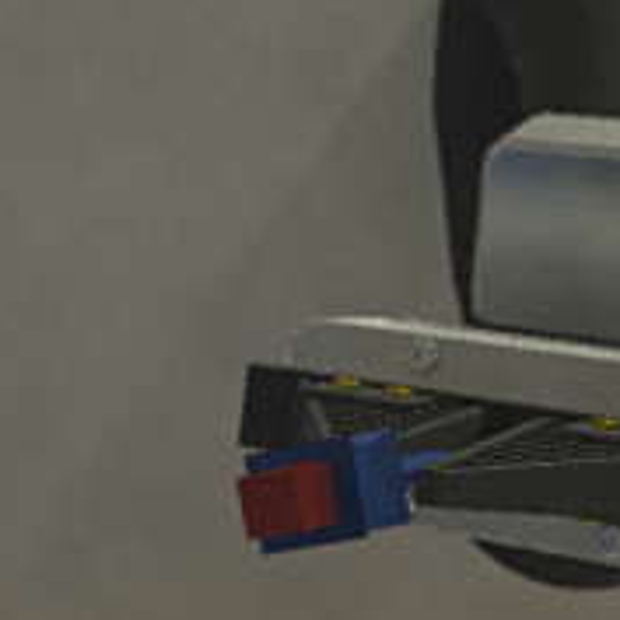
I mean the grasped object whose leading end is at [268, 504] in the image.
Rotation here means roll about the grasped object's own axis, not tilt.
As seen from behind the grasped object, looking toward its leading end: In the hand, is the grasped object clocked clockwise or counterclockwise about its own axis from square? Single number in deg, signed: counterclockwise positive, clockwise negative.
-20
